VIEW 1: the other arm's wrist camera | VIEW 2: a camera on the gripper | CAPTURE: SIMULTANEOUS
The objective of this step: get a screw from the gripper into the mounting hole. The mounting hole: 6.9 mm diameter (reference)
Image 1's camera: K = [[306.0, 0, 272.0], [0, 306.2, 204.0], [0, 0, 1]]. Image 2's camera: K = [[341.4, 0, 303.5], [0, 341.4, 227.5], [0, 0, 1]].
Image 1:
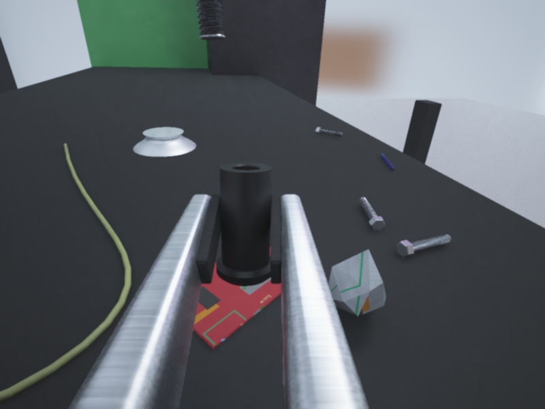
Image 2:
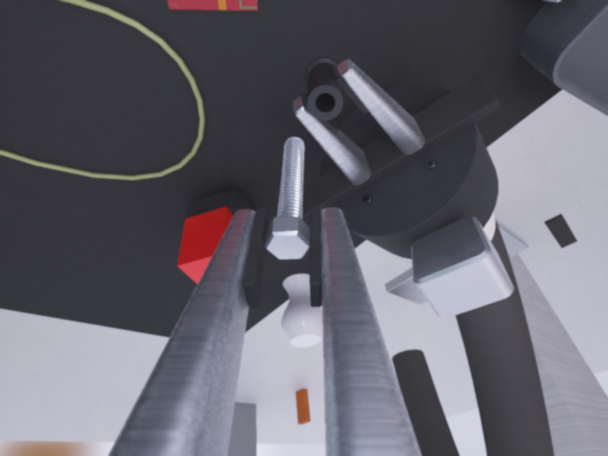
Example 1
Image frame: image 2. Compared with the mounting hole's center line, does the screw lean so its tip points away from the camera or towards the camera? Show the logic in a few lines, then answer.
Tip at [294, 144]
30 mm back along its center line: [289, 217]
If it were straight, that would be at [289, 207]
The difference has a component of 10.4 px away from the camera
At about 3.3 px/mm, that's 10.4 / 3.3 = 3.2 mm
Its rear end leans asin(3.2 / 30) = 6° that way, so its tip points towards the camera
Answer: Towards
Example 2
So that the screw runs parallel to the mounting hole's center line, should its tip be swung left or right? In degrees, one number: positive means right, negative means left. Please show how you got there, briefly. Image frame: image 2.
Tip at [294, 144]
30 mm back along its center line: [289, 217]
If it were straight, that would be at [289, 207]
The difference has a component of 0.3 px left
At about 4.24 px/mm, that's 0.3 / 4.24 = 0.1 mm
Its rear end leans asin(0.1 / 30) = 0° that way
Answer: 0
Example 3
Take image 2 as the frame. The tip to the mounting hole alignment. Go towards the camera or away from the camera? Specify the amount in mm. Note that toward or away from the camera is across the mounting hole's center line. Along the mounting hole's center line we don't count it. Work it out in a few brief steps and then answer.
Image 2: tip at [294, 144], mounting hole at [325, 103]
Image 1: tip at [212, 38], mounting hole at [246, 167]
Let g be the gap along the axis, d the offset away from image 2's camera, and s the offset to the right in image 2
s ≈ -9.9 mm
In image 2 it looks 10.7 mm out along the axis: 0.37 g + 0.92 d + 0.09 s = 10.7
In image 1 it looks 29.6 mm out along the axis: 0.98 g - 0.14 d - 0.13 s = 29.6
Solving: g = 29.0 mm, d = 0.9 mm
Answer: 0.9 mm towards
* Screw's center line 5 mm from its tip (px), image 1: [210, 13]
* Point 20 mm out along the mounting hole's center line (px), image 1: [246, 79]
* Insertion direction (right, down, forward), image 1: [-0.03, 0.95, 0.30]
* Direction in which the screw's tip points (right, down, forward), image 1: [0.04, 0.92, 0.38]
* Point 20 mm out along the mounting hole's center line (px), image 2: [326, 128]
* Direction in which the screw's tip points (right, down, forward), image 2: [0.02, -0.74, 0.67]
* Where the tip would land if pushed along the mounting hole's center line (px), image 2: [297, 106]
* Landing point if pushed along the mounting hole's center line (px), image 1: [216, 162]
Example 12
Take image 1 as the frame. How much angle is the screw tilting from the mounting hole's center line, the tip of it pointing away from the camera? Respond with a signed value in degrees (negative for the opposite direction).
+4
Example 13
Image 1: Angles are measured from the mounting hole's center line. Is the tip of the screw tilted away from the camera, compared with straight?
Yes
